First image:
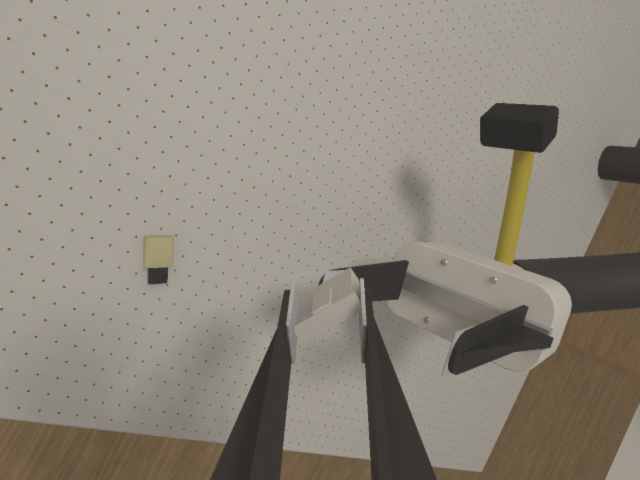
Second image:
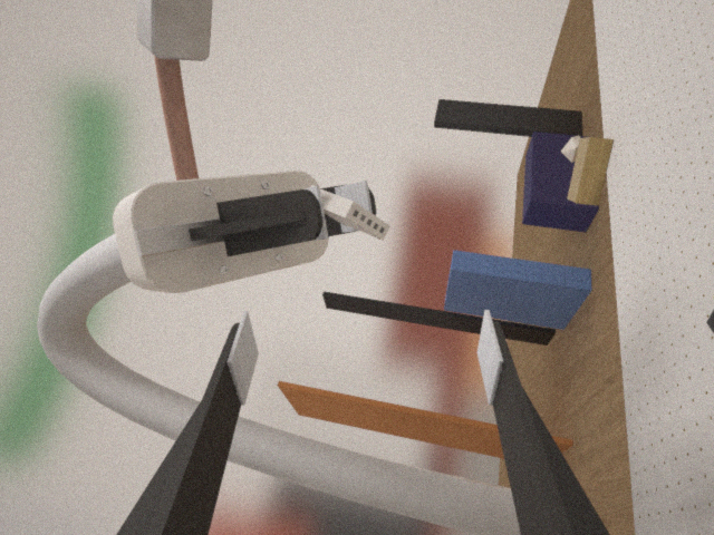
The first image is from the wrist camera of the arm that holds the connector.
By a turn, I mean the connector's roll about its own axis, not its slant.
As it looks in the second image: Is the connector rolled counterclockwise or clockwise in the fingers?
Clockwise
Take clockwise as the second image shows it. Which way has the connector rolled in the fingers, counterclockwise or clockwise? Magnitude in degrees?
32° clockwise
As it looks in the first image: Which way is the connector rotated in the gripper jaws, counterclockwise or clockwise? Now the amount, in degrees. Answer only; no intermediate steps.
32° counterclockwise
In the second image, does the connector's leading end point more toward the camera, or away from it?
Toward
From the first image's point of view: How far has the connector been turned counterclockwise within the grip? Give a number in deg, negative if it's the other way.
32
